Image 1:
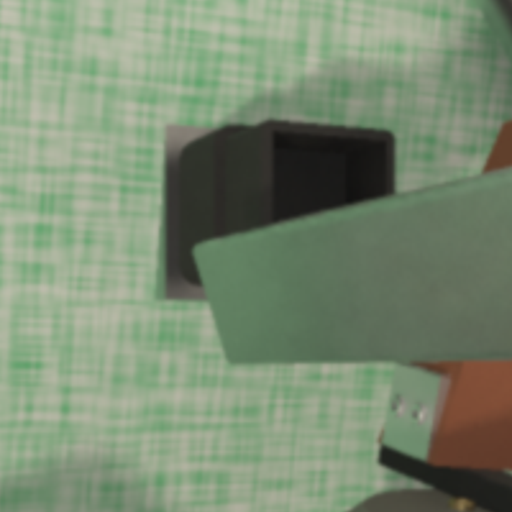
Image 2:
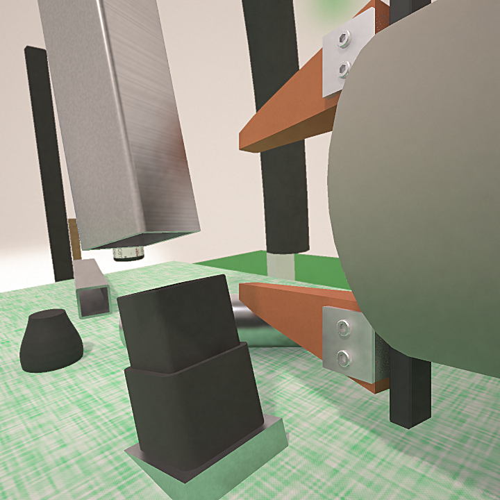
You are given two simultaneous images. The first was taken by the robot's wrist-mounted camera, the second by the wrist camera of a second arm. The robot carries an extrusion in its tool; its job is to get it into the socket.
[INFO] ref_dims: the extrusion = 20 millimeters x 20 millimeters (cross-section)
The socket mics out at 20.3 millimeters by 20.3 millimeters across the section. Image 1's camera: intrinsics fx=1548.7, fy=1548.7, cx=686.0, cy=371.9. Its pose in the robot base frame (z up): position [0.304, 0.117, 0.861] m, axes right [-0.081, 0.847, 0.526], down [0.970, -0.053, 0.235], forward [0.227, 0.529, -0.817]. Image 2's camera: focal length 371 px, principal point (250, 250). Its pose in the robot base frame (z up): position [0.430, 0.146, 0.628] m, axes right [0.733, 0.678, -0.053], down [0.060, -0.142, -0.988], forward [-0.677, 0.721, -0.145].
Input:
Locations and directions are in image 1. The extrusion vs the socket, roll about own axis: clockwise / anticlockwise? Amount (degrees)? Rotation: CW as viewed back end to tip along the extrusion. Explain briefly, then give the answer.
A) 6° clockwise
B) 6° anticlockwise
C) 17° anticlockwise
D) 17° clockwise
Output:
Across its tip, its midline runs from (250, 229) to (287, 349)
Matched to the socket, that would run from (269, 227) to (269, 351)
So it's rolled about 17° anticlockwise
So: C

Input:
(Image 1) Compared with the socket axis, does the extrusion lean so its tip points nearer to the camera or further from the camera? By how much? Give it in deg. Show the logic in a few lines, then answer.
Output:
If it were straight, the extrusion would be seen about 18° from end-on
It's seen about 20° from end-on
Its back end leans 20 - 18 = 2° further from the camera, so its tip points nearer to the camera
So: nearer, 2°

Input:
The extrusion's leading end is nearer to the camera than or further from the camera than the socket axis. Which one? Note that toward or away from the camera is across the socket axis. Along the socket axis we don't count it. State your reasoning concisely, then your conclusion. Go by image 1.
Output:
Image 1: tip at (269, 289), socket at (330, 194)
Image 2: tip at (143, 240), socket at (170, 285)
Let g be the gap along the axis, d the offset away from image 1's camera, and s the offset downward in image 1
s ≈ 13.3 mm
In image 1 it looks -13.8 mm out along the axis: 0.35 g + 0.93 d - 0.06 s = -13.8
In image 2 it looks 11.6 mm out along the axis: 1.0 g + 0.01 d - 0.01 s = 11.6
Solving: g = 11.9 mm, d = -18.5 mm
So: nearer

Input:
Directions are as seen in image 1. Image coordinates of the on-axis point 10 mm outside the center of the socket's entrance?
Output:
(351, 188)

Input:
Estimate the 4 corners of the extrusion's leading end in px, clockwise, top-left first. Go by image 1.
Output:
(190, 245), (308, 214), (343, 331), (228, 367)

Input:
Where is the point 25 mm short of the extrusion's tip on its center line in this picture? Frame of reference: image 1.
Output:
(326, 282)

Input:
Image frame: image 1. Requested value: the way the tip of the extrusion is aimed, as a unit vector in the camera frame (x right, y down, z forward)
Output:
[-0.56, 0.00, 0.83]

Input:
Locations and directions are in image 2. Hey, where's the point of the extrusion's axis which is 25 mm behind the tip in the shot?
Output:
(124, 136)

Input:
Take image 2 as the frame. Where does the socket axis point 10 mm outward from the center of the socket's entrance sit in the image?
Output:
(163, 252)

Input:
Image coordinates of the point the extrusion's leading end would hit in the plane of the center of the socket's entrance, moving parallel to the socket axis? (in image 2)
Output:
(154, 290)

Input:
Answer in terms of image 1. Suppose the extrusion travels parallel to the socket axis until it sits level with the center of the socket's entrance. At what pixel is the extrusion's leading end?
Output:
(246, 293)

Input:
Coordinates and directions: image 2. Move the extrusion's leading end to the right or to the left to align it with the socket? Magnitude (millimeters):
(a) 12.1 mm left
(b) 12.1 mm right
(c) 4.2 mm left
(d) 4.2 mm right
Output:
d
